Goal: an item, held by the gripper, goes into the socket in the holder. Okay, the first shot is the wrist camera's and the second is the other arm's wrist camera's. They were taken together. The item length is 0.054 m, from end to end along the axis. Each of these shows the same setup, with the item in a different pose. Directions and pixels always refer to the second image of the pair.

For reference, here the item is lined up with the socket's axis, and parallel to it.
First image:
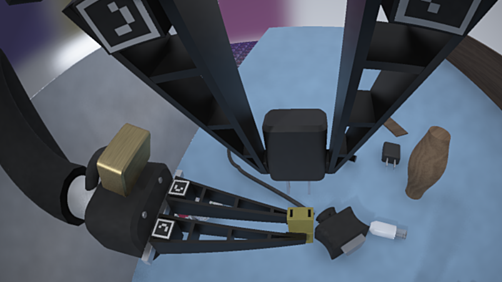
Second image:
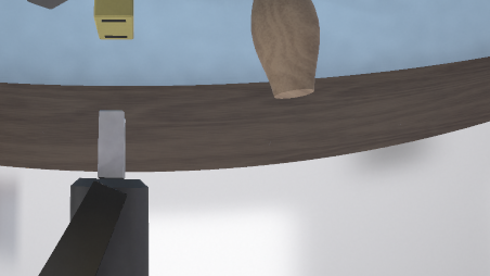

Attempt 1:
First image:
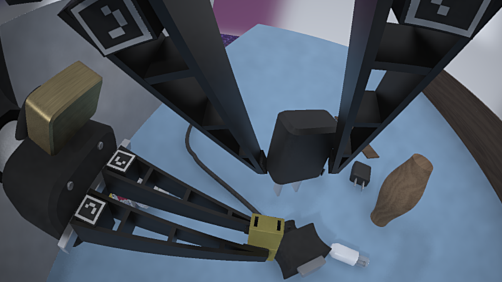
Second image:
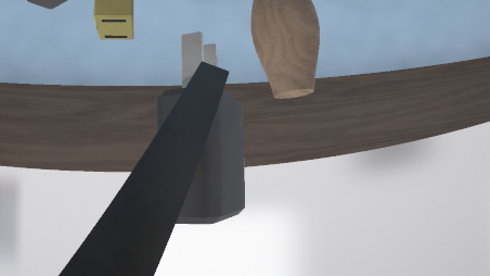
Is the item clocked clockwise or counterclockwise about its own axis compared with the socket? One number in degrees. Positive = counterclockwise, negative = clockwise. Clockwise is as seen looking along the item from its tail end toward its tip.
29
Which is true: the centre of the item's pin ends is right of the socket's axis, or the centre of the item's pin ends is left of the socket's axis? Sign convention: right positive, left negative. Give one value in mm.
25.5
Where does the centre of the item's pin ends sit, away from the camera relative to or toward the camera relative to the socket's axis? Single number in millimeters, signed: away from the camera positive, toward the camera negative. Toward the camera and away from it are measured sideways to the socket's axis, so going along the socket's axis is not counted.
9.6
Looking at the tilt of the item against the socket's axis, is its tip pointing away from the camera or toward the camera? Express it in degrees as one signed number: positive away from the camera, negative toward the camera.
-1
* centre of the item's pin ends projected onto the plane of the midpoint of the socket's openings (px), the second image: (199, 38)
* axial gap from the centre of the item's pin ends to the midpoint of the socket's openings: 0.3 mm

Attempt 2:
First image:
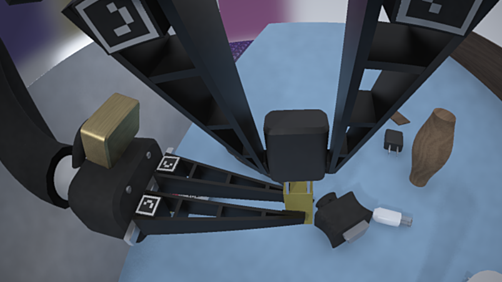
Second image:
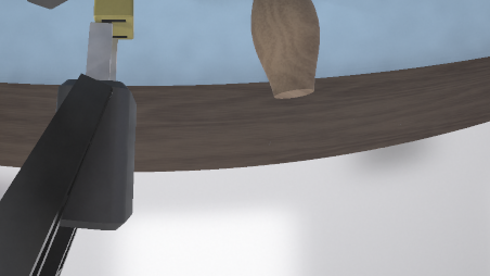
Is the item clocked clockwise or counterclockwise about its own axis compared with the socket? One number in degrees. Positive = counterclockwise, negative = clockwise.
4
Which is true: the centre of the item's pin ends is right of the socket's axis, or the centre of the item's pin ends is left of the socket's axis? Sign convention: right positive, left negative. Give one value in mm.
-2.9
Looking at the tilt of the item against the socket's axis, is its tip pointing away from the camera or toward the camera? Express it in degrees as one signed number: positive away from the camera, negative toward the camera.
-2
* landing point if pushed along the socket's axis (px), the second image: (104, 29)
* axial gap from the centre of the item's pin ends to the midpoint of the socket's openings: 0.4 mm

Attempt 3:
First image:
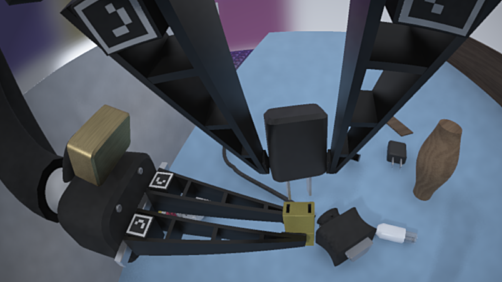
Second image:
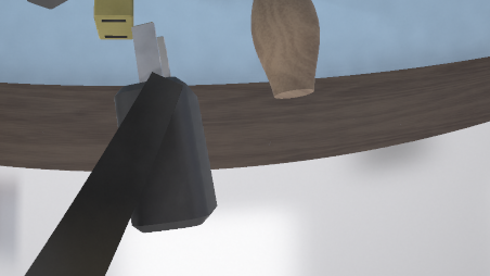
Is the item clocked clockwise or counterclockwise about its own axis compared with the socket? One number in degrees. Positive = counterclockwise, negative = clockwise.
16
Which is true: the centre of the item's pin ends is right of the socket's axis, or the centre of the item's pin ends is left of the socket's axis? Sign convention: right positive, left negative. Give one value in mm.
9.8
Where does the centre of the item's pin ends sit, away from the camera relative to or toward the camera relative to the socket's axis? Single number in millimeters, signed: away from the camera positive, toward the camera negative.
-0.2
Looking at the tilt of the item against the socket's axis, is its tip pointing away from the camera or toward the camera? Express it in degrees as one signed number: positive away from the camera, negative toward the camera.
1
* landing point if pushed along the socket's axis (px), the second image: (148, 29)
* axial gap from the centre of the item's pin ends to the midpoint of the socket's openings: 0.7 mm
